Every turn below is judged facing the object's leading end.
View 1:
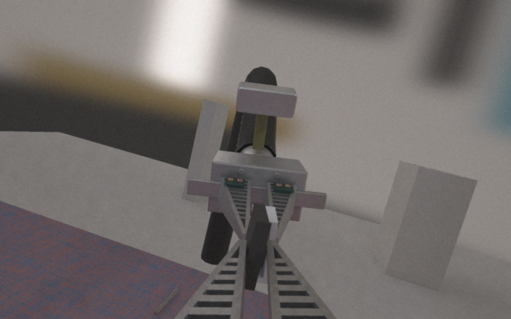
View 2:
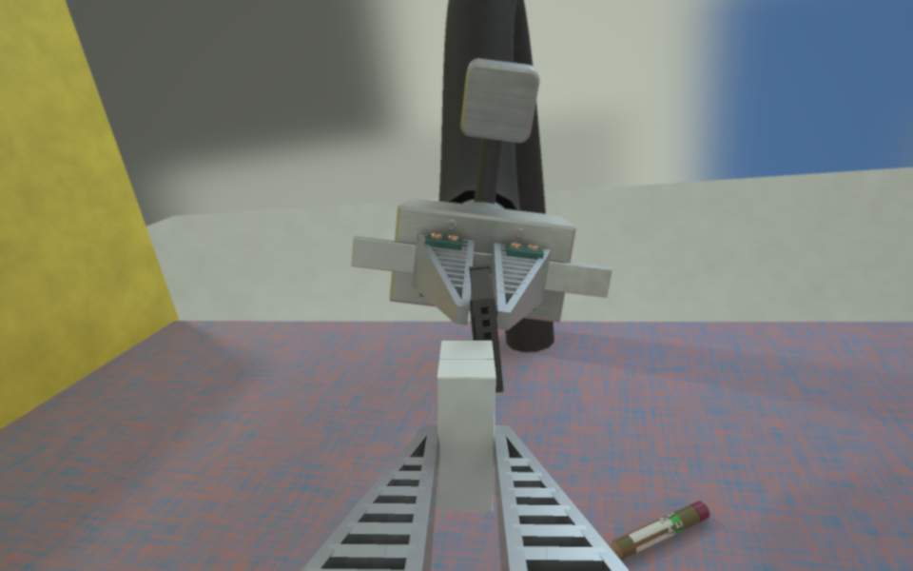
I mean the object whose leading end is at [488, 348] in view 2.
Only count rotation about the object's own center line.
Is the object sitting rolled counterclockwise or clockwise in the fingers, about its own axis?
Counterclockwise

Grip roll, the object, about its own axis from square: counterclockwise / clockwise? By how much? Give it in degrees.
13° counterclockwise
